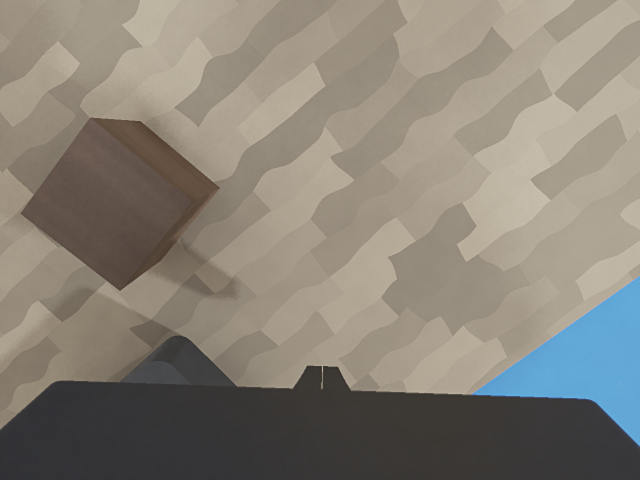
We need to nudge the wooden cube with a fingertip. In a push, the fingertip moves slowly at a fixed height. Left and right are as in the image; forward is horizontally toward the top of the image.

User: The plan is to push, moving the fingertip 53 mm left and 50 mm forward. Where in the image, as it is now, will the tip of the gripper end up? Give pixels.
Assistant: [132, 208]

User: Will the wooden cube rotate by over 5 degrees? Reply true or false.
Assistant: false

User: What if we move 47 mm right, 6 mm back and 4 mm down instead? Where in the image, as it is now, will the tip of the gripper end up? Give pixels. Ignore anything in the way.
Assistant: [476, 386]

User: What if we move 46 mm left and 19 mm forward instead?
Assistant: [163, 311]
